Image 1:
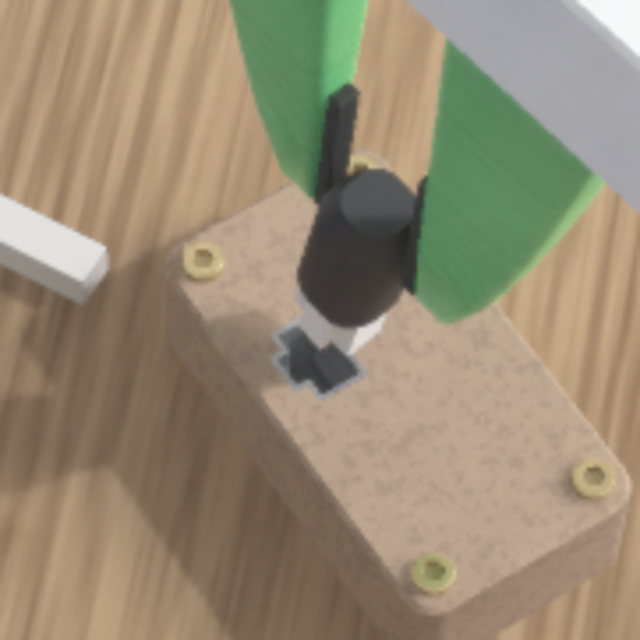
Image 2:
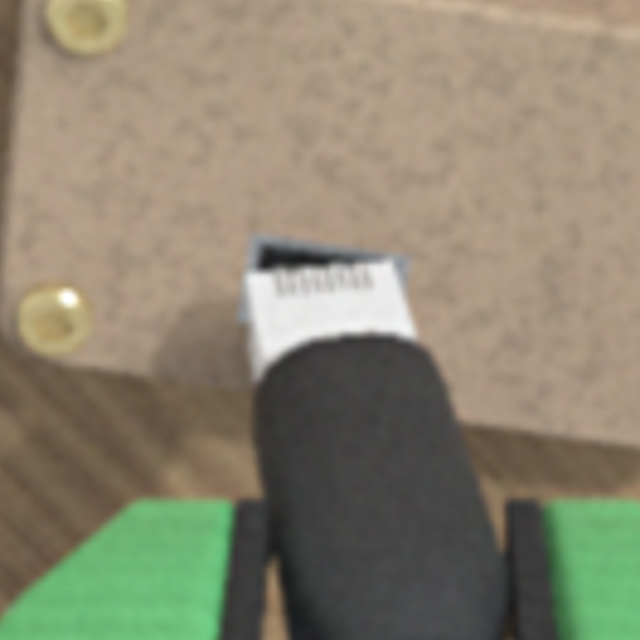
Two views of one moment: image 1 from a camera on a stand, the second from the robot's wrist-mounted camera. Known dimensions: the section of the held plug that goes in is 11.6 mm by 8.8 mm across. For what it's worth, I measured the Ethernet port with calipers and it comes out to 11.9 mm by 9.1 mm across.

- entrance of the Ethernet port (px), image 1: [319, 354]
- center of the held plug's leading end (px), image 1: [337, 316]
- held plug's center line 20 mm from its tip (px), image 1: [355, 267]
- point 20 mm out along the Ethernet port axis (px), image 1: [322, 288]
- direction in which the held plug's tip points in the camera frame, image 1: [-0.14, 0.38, 0.91]
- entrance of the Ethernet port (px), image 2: [323, 288]
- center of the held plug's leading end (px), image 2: [319, 302]
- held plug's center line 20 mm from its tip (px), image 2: [358, 452]
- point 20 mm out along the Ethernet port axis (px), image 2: [313, 425]
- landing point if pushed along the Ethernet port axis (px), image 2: [323, 254]
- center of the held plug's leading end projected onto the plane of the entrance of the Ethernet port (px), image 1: [335, 341]
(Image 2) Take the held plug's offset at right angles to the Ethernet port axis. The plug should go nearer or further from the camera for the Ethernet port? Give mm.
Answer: Further, 3 mm.
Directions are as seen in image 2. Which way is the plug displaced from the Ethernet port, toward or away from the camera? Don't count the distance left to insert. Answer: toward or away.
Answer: toward
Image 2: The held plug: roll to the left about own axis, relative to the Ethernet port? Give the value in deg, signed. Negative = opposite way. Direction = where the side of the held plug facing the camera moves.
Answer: 9
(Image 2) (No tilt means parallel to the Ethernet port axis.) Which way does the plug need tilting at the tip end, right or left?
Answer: Right
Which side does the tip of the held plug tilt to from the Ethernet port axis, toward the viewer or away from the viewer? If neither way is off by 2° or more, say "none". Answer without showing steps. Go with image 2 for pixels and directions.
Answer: none
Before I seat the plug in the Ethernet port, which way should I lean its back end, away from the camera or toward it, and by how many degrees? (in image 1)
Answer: Away from the camera, by 8 degrees.
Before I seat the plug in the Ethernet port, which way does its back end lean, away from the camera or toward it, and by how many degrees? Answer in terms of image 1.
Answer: Toward the camera, by 8 degrees.
